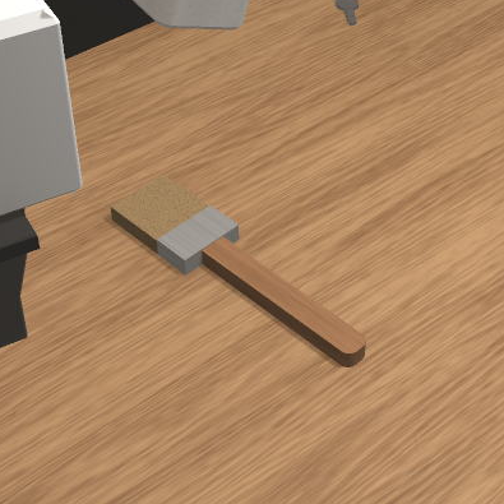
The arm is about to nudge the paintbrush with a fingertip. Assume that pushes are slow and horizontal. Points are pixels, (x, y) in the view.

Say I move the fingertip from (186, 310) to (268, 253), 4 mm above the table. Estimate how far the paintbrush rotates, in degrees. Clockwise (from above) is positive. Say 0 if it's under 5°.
-30
